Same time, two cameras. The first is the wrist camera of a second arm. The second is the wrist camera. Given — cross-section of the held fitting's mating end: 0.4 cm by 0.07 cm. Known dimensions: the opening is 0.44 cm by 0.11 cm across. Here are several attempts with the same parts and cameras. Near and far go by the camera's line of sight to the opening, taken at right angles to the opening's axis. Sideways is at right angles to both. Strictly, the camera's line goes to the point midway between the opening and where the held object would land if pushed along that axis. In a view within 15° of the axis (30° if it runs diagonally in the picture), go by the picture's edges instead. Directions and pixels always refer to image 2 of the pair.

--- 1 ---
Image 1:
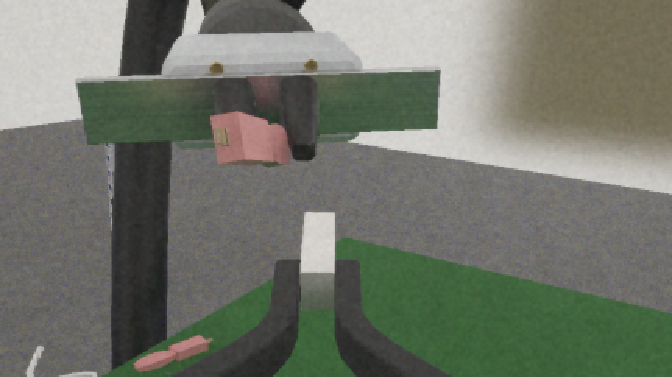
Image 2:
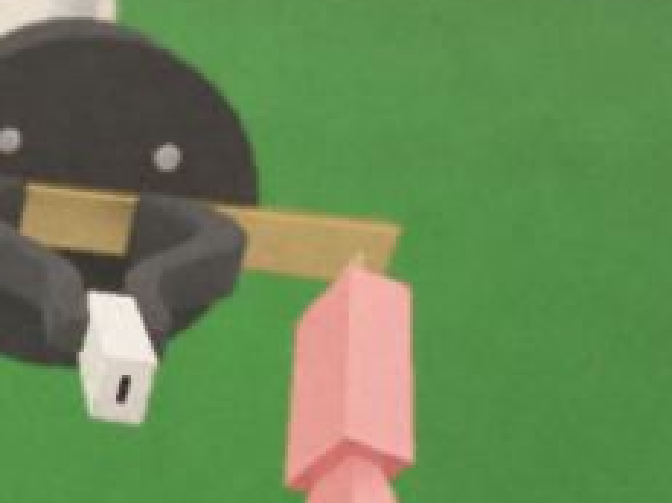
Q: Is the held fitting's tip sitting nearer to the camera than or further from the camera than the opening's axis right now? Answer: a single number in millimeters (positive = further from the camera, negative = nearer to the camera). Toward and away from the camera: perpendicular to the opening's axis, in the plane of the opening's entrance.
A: -3.1
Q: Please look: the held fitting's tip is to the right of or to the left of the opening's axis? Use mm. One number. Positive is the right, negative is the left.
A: 32.3
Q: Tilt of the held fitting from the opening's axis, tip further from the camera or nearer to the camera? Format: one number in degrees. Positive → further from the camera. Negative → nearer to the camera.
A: -15.6
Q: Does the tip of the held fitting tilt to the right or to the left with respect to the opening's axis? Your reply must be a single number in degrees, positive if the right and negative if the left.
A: 25.5
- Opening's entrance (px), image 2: [123, 389]

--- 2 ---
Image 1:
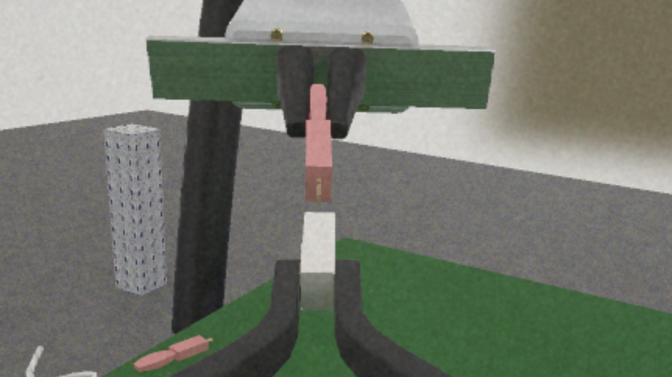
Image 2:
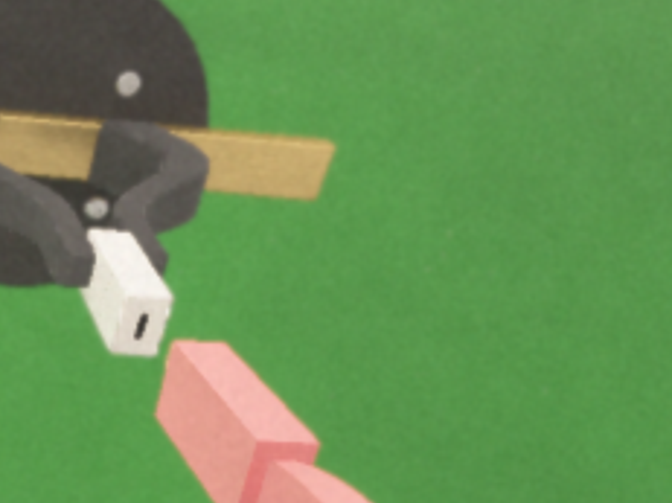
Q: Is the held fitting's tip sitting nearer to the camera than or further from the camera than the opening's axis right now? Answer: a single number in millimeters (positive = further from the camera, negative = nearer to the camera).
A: -0.9
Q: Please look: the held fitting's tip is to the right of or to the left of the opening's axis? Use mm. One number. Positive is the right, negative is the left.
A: 1.4
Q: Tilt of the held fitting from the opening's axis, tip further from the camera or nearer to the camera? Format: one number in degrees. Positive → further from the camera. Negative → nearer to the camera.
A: 3.0
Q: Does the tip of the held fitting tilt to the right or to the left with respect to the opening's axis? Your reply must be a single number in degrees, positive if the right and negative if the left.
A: -4.6
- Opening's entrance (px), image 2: [141, 326]

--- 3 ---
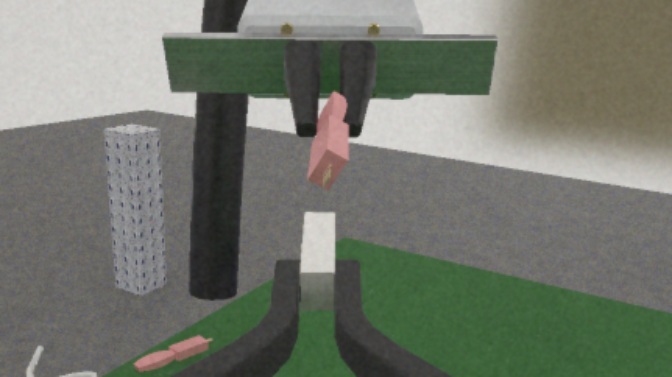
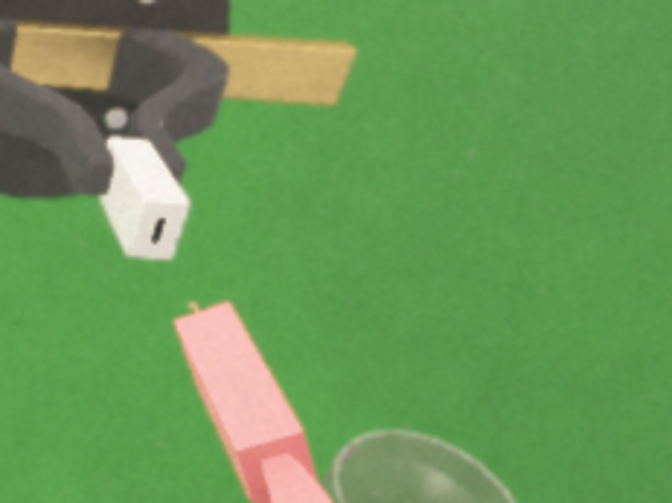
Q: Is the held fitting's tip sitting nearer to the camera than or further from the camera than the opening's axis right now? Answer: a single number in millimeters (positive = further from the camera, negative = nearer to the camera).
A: -0.8
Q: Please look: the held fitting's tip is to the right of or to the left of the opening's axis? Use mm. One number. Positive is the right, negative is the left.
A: -1.0
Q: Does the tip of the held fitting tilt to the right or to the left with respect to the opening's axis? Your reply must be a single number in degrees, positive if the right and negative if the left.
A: 1.0
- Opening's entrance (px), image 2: [158, 230]
